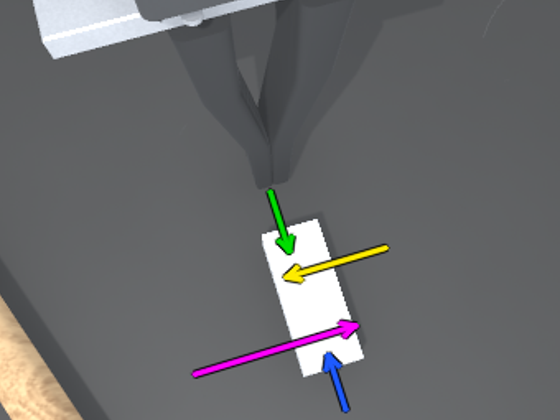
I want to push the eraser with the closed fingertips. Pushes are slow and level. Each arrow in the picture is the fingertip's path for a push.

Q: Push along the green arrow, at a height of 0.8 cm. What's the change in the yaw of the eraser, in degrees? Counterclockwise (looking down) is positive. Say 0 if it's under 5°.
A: 0
